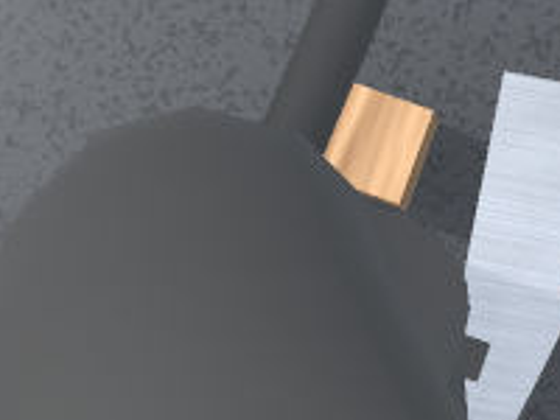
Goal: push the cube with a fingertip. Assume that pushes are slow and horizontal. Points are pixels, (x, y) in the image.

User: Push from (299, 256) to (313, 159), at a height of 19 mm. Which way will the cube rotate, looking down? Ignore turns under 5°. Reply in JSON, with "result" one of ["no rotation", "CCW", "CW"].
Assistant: {"result": "CW"}
